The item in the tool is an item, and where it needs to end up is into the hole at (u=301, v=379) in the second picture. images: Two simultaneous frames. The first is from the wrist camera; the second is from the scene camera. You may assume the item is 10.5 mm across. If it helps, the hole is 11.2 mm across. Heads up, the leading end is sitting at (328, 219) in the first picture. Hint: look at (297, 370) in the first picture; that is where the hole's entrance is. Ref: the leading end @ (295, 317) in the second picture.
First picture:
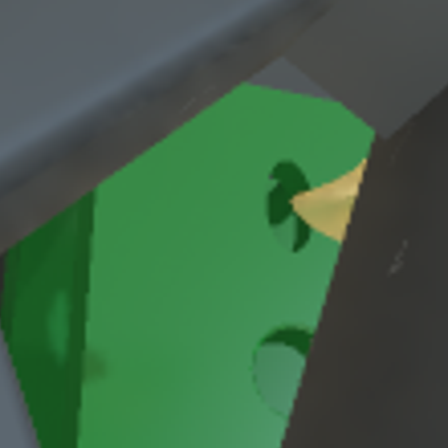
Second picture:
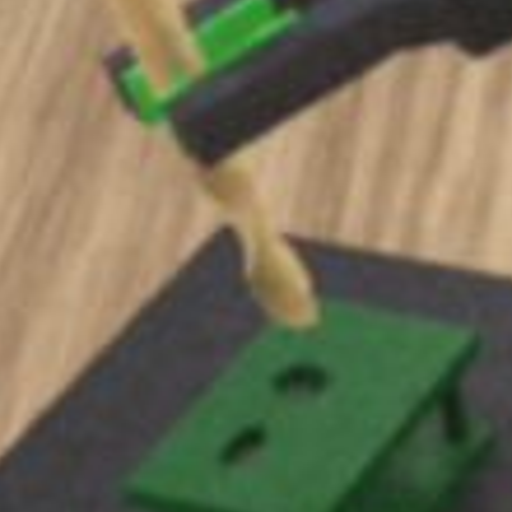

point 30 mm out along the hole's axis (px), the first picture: (432, 260)
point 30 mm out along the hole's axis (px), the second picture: (273, 249)
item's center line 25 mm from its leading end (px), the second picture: (244, 212)
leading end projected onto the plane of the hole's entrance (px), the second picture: (314, 410)
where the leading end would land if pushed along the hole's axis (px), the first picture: (237, 301)
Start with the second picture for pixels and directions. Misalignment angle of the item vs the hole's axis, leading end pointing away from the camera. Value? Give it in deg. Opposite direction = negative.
1
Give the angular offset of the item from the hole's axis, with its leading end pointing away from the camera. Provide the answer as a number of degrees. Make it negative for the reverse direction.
1
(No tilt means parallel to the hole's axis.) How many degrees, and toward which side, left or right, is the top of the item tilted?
12 degrees, left
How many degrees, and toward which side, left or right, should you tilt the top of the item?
12 degrees, right
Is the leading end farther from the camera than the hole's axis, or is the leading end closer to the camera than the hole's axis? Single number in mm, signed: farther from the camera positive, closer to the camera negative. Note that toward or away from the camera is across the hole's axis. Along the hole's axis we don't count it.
-11.3
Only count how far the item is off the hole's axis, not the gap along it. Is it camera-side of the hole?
Yes.
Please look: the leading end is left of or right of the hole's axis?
right
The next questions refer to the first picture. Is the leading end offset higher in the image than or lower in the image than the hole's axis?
higher
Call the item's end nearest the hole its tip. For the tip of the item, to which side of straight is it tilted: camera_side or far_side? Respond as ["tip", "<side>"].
["tip", "camera_side"]
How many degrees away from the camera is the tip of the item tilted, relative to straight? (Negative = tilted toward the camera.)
-12°
